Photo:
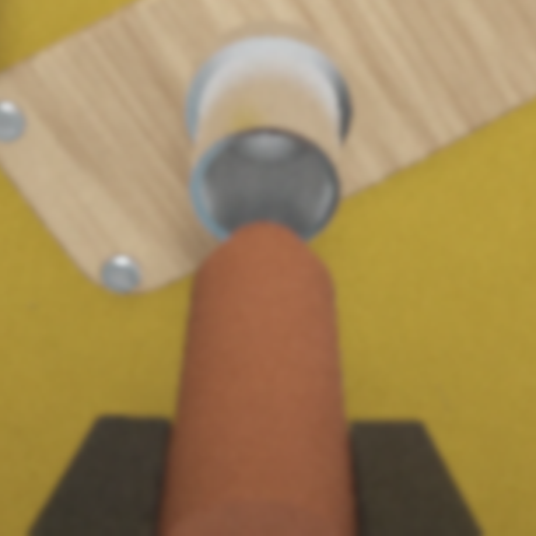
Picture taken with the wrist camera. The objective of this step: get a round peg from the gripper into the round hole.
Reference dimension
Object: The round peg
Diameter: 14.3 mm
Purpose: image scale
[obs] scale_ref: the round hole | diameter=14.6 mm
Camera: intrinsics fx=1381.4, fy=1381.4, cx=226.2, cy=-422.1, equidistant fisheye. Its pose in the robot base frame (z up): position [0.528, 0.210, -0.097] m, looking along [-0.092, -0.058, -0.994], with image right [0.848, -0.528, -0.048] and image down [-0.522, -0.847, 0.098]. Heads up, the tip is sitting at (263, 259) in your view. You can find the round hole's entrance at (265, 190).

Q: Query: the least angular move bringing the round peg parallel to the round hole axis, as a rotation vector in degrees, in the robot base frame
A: [6, -4, 0]
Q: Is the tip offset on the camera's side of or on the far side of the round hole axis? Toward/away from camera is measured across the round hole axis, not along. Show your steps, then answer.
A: Tip at (263, 259), round hole at (265, 190)
Gap along the axis ≈ 12.5 mm
Pushed straight in, it lands at (266, 198)
Its miss has a component of 8.0 px away from the camera
Scale that way ≈ 7.42 px/mm
Offset = 8.0 / 7.42 = 1.1 mm
Answer: Far side
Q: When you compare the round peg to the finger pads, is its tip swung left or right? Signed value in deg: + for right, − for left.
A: 0
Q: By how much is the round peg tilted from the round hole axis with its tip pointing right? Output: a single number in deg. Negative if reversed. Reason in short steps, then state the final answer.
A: Tip at (263, 259)
30 mm back along its center line: (260, 410)
If it were straight, that would be at (255, 444)
The difference has a component of 3.6 px right
At about 11.86 px/mm, that's 3.6 / 11.86 = 0.3 mm
Its tail end leans asin(0.3 / 30) = 1° that way, so its tip points left
Answer: -1
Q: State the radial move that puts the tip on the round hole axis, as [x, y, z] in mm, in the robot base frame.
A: [0.5, 1.0, 0.0]
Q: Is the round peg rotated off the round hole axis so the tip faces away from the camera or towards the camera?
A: Away
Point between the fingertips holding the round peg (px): (259, 437)
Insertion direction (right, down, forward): [0.05, -0.10, 0.99]
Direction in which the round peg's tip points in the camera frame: [0.03, 0.03, 1.00]
